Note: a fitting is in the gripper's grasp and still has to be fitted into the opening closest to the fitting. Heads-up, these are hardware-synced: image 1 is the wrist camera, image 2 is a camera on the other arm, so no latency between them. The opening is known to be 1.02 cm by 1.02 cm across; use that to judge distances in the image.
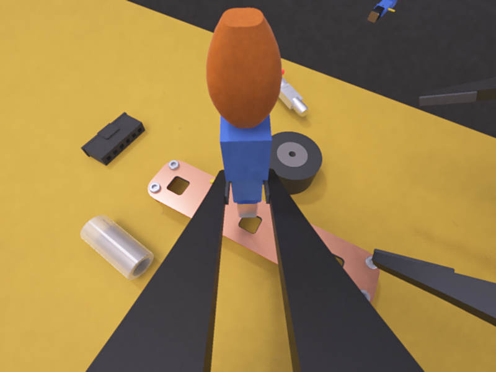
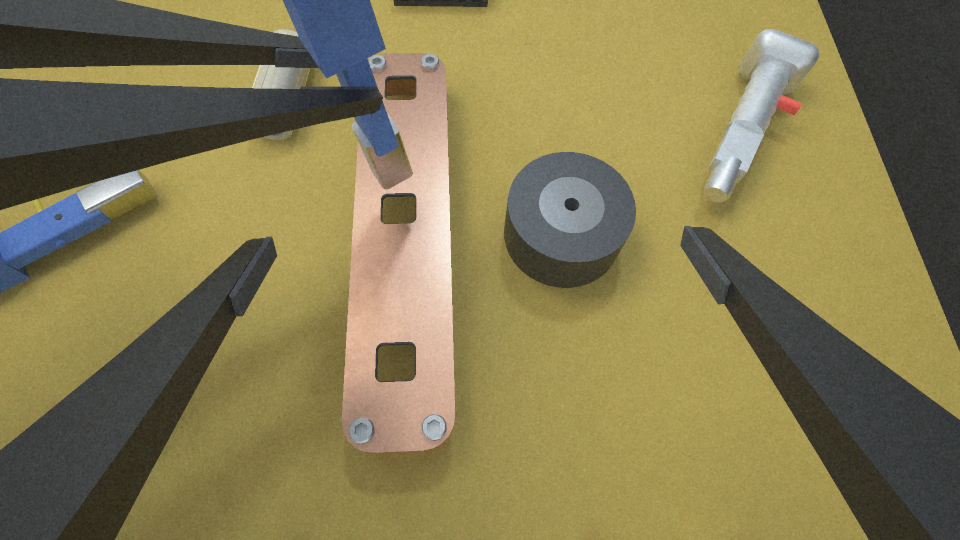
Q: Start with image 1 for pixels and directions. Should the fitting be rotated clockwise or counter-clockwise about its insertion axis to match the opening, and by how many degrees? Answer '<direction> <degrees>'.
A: clockwise 29

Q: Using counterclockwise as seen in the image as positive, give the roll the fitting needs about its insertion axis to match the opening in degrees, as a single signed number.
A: -29

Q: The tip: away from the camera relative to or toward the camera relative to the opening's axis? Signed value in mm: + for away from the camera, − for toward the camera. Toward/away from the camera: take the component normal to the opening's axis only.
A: 0.8

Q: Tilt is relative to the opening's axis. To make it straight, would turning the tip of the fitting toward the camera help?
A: Yes

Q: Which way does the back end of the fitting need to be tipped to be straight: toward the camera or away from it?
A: The back end needs to be tipped away from the camera.

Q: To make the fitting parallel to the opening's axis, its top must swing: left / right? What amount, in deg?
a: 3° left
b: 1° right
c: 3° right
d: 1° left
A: c

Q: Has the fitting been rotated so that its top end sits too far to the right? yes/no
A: no
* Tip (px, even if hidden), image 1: (247, 208)
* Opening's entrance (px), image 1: (250, 222)
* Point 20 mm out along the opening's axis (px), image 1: (253, 206)
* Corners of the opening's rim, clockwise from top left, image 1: (246, 210), (262, 218), (254, 234), (237, 225)
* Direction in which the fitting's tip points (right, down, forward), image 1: [0.01, 0.43, 0.90]
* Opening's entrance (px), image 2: (398, 208)
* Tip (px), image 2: (392, 172)
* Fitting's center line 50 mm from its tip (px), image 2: (335, 25)
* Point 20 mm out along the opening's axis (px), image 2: (390, 170)
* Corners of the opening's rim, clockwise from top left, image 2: (382, 194), (415, 193), (415, 222), (381, 223)
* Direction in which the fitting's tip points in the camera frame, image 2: [0.09, 0.43, 0.90]
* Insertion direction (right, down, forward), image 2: [-0.02, 0.41, 0.91]
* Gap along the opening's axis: 15.4 mm
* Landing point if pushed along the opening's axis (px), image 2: (398, 200)
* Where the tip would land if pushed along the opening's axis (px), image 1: (245, 220)

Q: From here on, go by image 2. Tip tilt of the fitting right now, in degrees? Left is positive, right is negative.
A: -6°

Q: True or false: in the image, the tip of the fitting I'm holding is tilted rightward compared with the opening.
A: True
